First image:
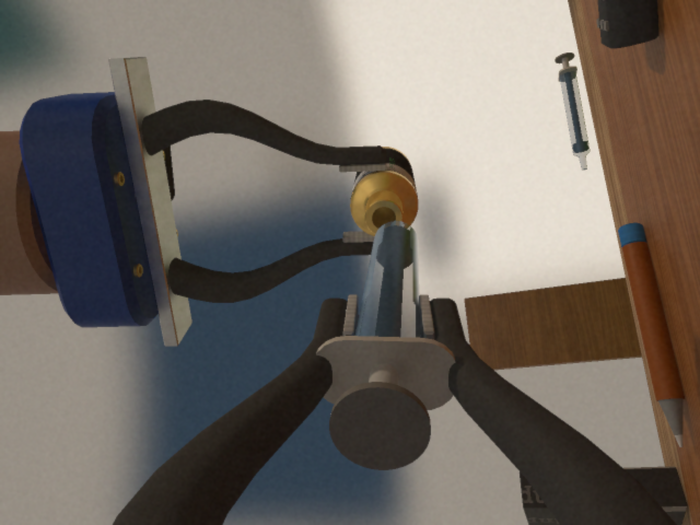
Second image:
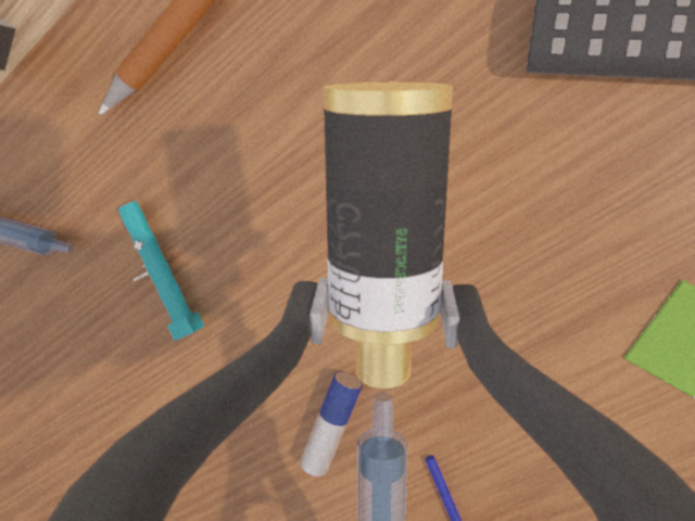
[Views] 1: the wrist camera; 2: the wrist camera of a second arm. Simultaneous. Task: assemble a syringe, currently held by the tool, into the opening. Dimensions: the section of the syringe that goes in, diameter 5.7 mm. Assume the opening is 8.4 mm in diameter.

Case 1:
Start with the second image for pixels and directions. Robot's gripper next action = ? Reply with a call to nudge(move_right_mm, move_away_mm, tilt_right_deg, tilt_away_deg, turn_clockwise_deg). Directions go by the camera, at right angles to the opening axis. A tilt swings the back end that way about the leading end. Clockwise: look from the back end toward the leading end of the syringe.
nudge(-0.1, -4.4, 0, 3, 0)
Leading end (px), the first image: x=397, y=226
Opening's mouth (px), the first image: x=383, y=218
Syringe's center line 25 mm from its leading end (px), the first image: x=394, y=254
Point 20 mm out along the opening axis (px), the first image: x=383, y=237
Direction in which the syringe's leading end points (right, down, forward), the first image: [0.11, -0.38, 0.92]
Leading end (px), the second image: x=383, y=396
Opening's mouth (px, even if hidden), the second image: x=383, y=373
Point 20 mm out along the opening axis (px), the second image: x=381, y=439
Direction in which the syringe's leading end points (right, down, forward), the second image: [-0.01, -0.95, -0.33]
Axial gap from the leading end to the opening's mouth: 10 mm
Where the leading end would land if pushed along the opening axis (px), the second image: x=383, y=363
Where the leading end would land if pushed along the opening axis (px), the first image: x=396, y=217

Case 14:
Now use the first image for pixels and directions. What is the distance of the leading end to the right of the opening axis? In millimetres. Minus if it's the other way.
4
